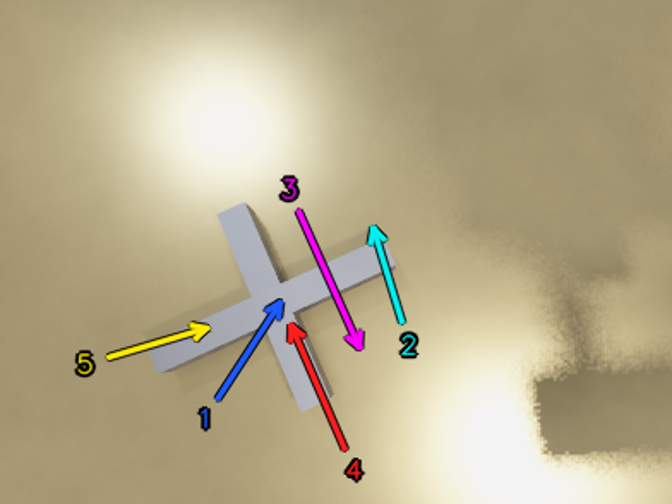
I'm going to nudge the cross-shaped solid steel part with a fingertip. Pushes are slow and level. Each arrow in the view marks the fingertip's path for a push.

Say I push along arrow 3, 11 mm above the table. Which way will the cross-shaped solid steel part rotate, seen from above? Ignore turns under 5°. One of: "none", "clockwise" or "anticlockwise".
clockwise
